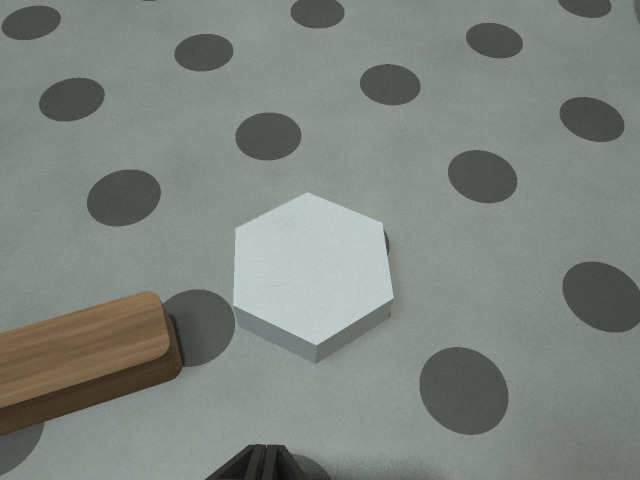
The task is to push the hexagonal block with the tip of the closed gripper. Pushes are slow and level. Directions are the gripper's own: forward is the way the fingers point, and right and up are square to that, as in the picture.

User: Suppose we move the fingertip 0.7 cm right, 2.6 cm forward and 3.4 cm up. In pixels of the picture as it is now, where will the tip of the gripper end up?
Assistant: (300, 304)

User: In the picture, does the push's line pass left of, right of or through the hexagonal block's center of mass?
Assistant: Through it

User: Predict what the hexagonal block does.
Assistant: It slides along with almost no turn.

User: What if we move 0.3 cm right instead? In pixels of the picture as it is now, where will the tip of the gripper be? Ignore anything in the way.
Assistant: (279, 469)
